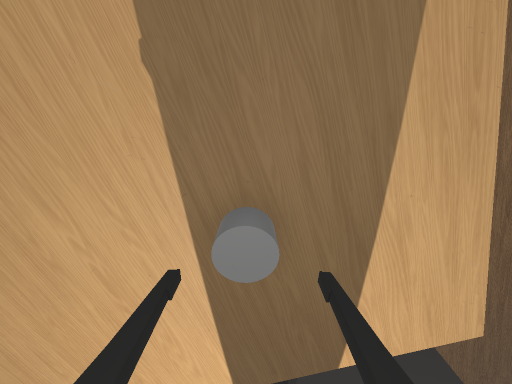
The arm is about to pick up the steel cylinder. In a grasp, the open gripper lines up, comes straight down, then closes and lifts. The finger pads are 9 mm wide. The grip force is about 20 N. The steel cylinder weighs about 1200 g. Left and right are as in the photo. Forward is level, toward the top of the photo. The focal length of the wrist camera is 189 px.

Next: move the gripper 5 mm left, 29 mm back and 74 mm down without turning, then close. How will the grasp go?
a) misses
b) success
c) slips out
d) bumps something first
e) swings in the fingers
b

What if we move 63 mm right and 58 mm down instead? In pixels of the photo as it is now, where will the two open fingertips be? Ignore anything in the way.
(272, 227) and (365, 229)

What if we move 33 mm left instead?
(128, 274) and (266, 276)

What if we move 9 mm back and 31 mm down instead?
(196, 254) and (304, 256)

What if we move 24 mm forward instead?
(175, 241) and (322, 244)

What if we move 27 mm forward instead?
(175, 237) and (323, 240)

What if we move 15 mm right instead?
(205, 273) and (342, 275)

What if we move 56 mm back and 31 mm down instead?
(201, 298) and (299, 299)
